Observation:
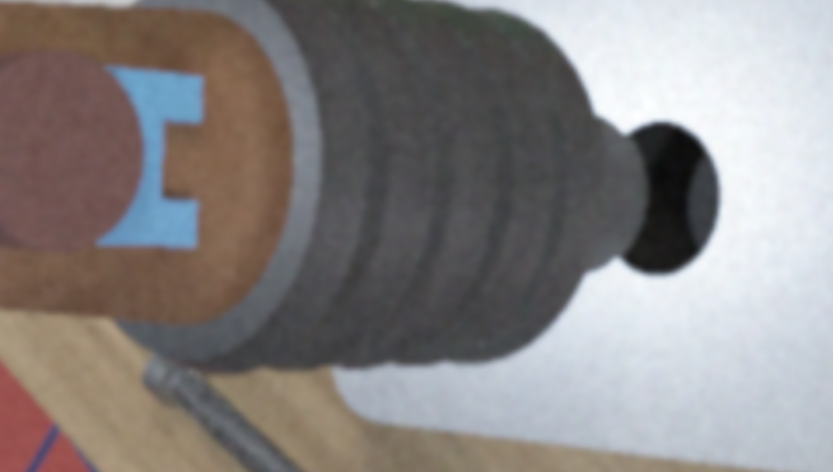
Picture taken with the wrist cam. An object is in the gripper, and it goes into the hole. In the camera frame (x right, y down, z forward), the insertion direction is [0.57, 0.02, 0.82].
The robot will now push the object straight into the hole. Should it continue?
Yes. It's lined up and straight, so push it straight in.
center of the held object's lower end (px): (584, 193)
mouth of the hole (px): (657, 198)
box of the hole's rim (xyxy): [596, 119, 722, 278]
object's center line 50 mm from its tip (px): (98, 161)
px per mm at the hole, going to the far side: 8.6
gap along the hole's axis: 10.5 mm
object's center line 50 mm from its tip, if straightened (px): (98, 161)
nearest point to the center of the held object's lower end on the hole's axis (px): (584, 193)
